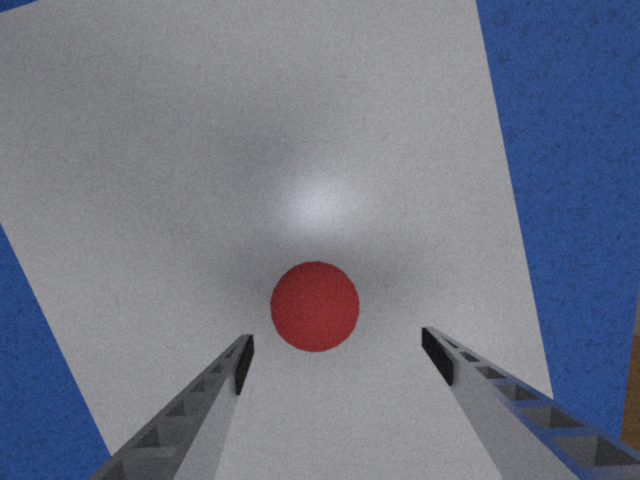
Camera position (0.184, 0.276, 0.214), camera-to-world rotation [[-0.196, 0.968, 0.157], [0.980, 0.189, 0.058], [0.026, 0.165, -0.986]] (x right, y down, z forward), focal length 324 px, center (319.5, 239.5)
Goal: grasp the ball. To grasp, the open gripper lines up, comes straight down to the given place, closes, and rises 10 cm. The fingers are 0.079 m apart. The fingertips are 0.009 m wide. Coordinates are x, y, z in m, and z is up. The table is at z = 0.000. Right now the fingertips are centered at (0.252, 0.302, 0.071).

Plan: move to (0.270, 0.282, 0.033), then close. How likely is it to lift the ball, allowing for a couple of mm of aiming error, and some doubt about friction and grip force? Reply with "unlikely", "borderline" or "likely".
borderline

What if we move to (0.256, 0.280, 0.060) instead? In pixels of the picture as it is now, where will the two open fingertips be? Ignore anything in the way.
(214, 332) and (370, 326)

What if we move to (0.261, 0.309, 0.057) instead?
(270, 347) and (421, 340)

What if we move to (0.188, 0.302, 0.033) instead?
(285, 203) and (426, 199)

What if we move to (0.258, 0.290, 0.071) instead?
(226, 349) and (393, 342)
